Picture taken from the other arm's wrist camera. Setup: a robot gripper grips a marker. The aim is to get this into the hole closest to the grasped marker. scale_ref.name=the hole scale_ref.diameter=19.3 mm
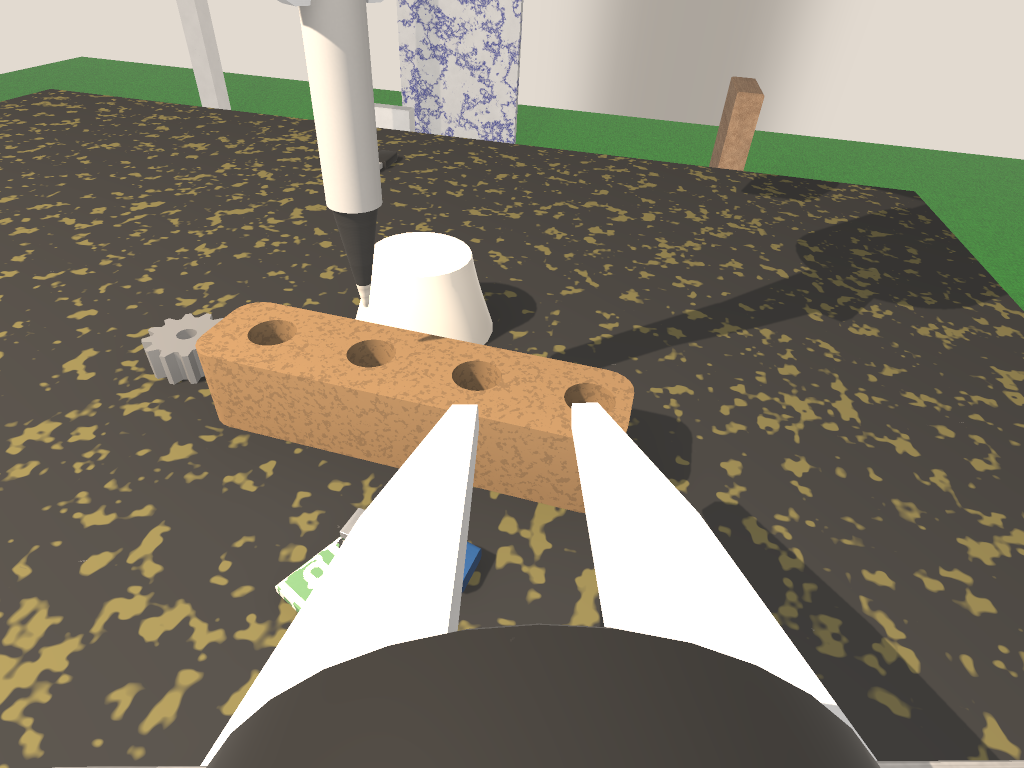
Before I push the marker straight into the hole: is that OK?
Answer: Yes. It's lined up and straight, so push it straight in.
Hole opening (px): (371, 353)
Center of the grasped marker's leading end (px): (366, 306)
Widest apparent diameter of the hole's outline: 49 px
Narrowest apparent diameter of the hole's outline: 27 px
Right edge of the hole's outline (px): (395, 350)
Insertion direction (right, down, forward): [-0.05, 0.79, 0.61]
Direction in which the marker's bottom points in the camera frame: [-0.05, 0.79, 0.61]
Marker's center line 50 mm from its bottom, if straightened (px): (351, 172)
